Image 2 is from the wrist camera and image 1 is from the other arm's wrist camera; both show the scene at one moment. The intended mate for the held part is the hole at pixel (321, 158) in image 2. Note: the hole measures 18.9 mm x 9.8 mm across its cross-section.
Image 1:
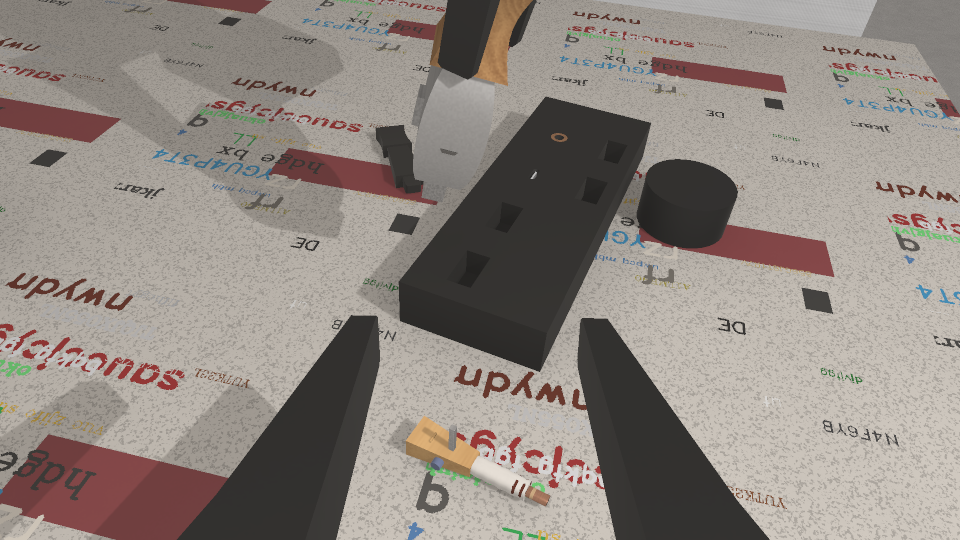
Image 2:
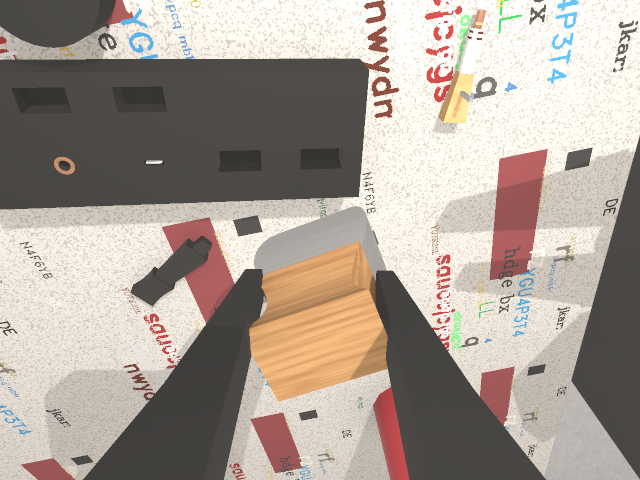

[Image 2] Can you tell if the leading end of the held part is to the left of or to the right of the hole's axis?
left
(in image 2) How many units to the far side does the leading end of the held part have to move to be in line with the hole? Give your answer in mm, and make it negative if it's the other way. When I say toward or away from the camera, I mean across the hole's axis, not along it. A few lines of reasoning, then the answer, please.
Image 2: tip at (321, 227), hole at (321, 158)
Image 1: tip at (433, 187), hole at (468, 268)
Let g be the gap along the axis, d the offset away from image 2's camera, and s the offset to the right in image 2
s ≈ -6.7 mm
In image 2 it looks 26.4 mm out along the axis: 0.42 g + 0.9 d + 0.04 s = 26.4
In image 1 it looks 28.0 mm out along the axis: 0.75 g + 0.1 d - 0.65 s = 28.0
Solving: g = 29.4 mm, d = 15.9 mm
Answer: -15.9
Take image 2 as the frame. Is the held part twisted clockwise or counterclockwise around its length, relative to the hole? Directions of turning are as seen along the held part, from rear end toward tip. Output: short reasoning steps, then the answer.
Across its tip, its midline runs from (303, 233) to (339, 220)
Matched to the hole, that would run from (302, 226) to (340, 227)
So it's rolled about 22° counterclockwise
Answer: counterclockwise
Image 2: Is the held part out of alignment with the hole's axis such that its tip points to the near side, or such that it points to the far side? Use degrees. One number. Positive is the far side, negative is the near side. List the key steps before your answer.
If it were straight, the held part would be seen about 34° from end-on
It's seen about 23° from end-on
Its rear end leans 34 - 23 = 11° to the near side, so its tip points to the far side
Answer: +11
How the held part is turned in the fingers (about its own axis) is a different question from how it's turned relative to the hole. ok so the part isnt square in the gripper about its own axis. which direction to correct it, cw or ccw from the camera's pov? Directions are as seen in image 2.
cw
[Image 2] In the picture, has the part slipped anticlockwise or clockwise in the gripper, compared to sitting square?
anticlockwise
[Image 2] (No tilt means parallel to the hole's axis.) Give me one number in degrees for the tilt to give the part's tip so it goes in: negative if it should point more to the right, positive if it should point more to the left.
+4°
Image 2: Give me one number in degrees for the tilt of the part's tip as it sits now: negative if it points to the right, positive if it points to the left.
-4°
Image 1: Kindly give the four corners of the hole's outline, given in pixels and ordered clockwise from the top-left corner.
(467, 250), (490, 257), (470, 287), (446, 279)
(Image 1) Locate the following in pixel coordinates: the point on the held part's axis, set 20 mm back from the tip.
(446, 139)
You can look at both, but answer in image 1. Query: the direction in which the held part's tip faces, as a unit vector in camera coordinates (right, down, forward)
[-0.27, 0.74, 0.61]
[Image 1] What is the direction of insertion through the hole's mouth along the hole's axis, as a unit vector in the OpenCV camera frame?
[-0.06, 0.75, 0.66]
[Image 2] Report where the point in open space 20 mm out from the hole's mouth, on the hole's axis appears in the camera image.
(327, 179)
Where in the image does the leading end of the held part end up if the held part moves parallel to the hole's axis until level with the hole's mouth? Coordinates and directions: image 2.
(314, 192)
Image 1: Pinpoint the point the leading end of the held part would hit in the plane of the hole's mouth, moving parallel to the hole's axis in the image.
(432, 250)
